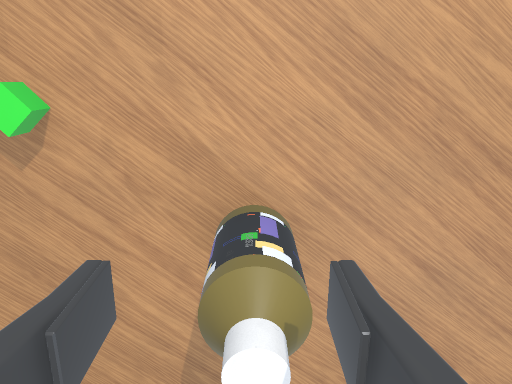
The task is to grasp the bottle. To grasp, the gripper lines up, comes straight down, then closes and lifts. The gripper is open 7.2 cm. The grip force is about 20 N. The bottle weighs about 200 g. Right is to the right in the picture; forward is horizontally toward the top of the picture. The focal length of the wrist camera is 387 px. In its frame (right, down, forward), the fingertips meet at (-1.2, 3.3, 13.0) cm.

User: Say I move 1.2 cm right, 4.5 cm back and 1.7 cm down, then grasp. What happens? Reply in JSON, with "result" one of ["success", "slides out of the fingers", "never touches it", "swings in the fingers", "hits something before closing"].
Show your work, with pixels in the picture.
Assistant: Open fingertips: (169, 365) and (344, 365)
Their height above the table: 12.8 cm
Way in: clear.
The fingers overlap it by 0.4 cm from their tips.
Width at the pads: 2.7 cm
Once gripped, the pads press on it head-on.
Weight: about 200 g
Center of mass: (254, 280), 0.2 cm horizontally from the middle of where it's gripped
The pads can hold that.
Answer: {"result": "success"}

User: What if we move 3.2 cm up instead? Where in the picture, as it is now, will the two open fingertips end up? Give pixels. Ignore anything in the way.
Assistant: (71, 355) and (351, 354)
